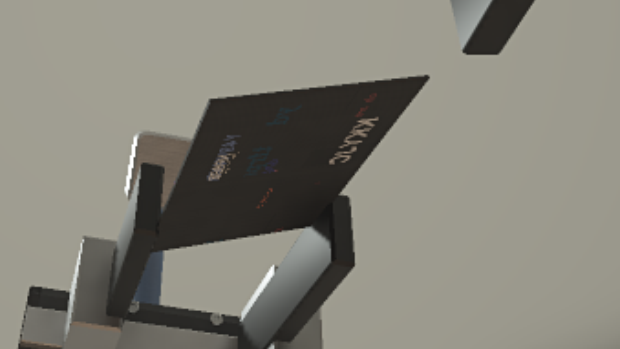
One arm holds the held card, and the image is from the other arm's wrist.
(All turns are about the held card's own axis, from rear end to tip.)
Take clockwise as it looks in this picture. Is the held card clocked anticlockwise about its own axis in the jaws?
yes
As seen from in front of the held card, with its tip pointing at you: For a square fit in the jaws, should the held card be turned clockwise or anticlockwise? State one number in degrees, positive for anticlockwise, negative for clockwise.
-18
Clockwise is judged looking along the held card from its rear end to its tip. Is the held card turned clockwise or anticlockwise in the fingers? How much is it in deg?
clockwise, 18 degrees
